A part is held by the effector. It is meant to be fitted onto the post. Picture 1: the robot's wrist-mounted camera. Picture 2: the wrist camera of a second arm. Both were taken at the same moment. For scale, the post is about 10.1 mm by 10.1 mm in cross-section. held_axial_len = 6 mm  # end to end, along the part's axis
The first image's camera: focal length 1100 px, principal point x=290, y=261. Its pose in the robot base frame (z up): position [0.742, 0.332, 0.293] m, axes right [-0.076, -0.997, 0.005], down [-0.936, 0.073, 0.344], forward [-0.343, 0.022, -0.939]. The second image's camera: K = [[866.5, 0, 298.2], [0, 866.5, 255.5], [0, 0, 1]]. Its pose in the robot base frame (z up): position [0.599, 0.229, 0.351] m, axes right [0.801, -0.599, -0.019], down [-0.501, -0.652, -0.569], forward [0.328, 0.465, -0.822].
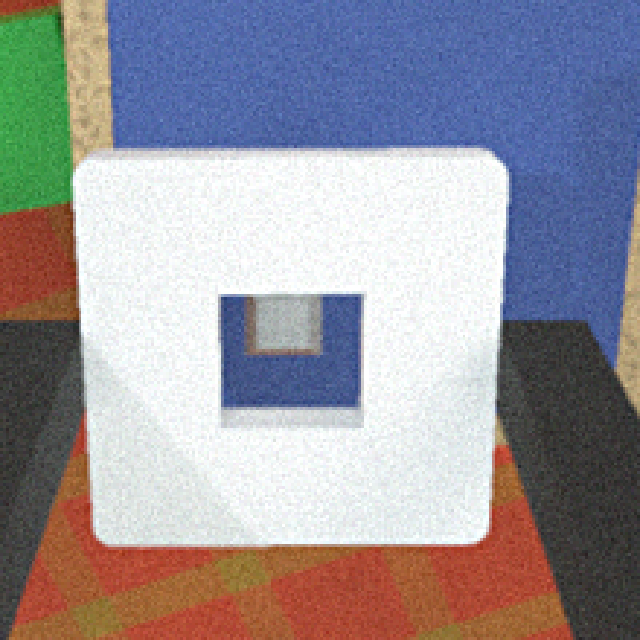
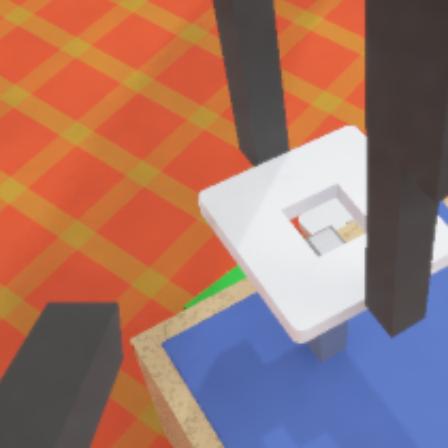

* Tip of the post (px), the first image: x=283, y=324
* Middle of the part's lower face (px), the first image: x=290, y=344
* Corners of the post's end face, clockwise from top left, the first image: x=257, y=300, x=310, y=300, x=309, y=348, x=257, y=348
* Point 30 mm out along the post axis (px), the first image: x=283, y=436
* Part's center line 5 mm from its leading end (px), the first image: x=291, y=359
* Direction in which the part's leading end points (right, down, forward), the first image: [-0.01, -0.29, 0.96]
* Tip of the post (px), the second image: x=326, y=241
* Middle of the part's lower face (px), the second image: x=326, y=233
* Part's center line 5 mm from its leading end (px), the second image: x=327, y=221
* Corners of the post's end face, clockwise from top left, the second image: x=308, y=238, x=329, y=227, x=343, y=244, x=322, y=256
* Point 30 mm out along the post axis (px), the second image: x=327, y=169
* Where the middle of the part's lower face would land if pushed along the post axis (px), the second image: x=326, y=244
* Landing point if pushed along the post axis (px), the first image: x=290, y=327
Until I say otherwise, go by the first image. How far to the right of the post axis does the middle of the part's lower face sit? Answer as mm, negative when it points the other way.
0.9
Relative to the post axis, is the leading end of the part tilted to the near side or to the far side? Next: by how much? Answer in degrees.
Far side, 3 degrees
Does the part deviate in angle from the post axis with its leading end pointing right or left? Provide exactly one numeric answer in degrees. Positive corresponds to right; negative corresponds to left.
0
